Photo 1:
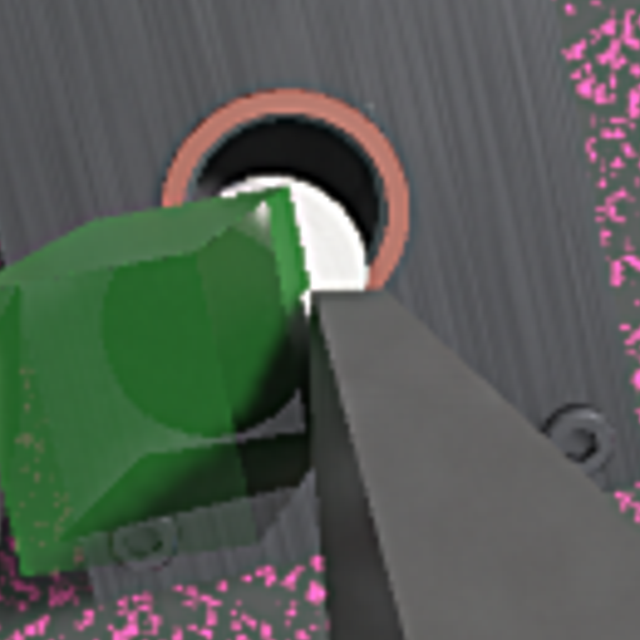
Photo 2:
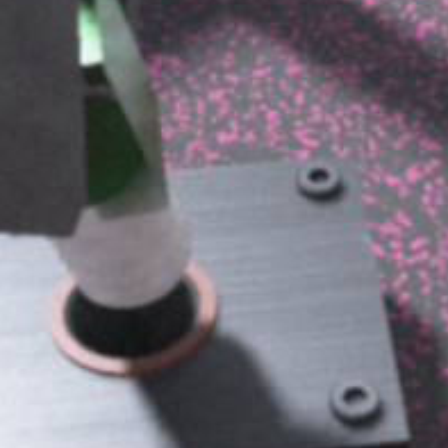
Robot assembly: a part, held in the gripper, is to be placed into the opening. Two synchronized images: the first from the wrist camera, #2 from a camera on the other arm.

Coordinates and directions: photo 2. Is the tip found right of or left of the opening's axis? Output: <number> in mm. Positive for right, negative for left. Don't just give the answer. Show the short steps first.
Tip at [132, 254], opening at [132, 307]
Gap along the axis ≈ 10.7 mm
Pushed straight in, it lands at [143, 315]
Its miss has a component of 9.2 px right
Scale that way ≈ 8.38 px/mm
Offset = 9.2 / 8.38 = 1.1 mm
Final answer: 1.1

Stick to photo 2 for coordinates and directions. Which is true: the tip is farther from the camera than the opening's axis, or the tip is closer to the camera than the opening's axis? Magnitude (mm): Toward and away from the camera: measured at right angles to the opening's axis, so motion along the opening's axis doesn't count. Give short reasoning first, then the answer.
Photo 2: tip at [132, 254], opening at [132, 307]
Photo 1: tip at [274, 269], opening at [285, 212]
Let g be the gap along the axis, d the offset away from photo 2's camera, and s the offset to the right in photo 2
s ≈ 1.1 mm
In photo 2 it looks 6.0 mm out along the axis: 0.68 g + 0.74 d = 6.0
In photo 1 it looks -1.4 mm across the axis (right is positive): 0.98 d + 0.21 s = -1.4
Solving: g = 10.6 mm, d = -1.7 mm
Final answer: 1.7 mm closer

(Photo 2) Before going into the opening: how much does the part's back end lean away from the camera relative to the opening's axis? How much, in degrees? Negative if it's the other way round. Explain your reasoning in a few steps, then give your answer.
If it were straight, the part would be seen about 45° from end-on
It's seen about 34° from end-on
Its back end leans 45 - 34 = 11° closer to the camera, so its tip points farther from the camera
Final answer: -11

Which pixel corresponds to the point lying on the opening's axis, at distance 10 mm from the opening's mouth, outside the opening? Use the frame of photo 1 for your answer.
[289, 247]

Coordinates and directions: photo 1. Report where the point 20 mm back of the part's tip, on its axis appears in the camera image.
[209, 327]

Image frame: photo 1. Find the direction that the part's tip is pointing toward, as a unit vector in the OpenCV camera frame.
[0.25, -0.11, 0.96]

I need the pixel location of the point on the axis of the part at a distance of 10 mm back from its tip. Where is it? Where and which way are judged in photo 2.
[107, 209]

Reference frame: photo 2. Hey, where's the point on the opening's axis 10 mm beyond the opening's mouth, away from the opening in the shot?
[121, 250]

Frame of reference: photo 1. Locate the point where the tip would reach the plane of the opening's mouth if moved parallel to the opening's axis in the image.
[271, 231]

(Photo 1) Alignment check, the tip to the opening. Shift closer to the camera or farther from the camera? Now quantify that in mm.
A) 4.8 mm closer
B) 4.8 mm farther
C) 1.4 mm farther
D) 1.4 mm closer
D

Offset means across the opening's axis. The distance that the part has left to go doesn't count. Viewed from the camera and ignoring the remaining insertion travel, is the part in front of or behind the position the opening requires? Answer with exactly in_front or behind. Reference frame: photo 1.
behind
